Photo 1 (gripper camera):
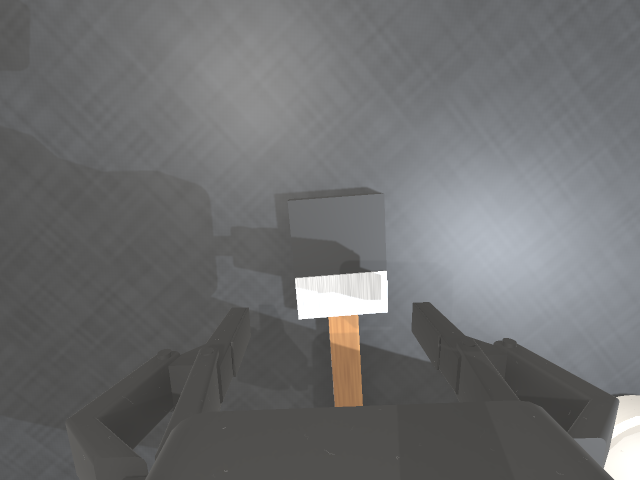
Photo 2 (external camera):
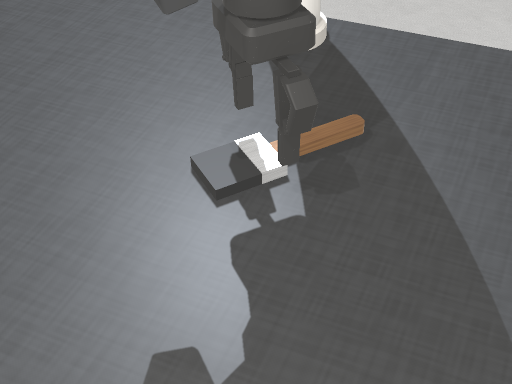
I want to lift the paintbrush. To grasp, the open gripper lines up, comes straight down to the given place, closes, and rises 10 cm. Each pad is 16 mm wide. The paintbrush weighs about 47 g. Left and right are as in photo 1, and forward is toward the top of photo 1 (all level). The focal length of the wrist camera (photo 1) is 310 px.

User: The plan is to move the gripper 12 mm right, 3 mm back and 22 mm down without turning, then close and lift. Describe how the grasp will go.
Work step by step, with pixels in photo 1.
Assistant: Open fingertips: [277, 307] and [419, 303]
Their height above the table: 19 mm
Way in: clear.
Between the pads: nothing. They close 6 mm short of it.
Answer: The fingers miss it, and close on air.

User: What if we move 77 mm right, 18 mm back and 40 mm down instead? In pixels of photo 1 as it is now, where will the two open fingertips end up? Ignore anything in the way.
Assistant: [382, 316] and [506, 312]
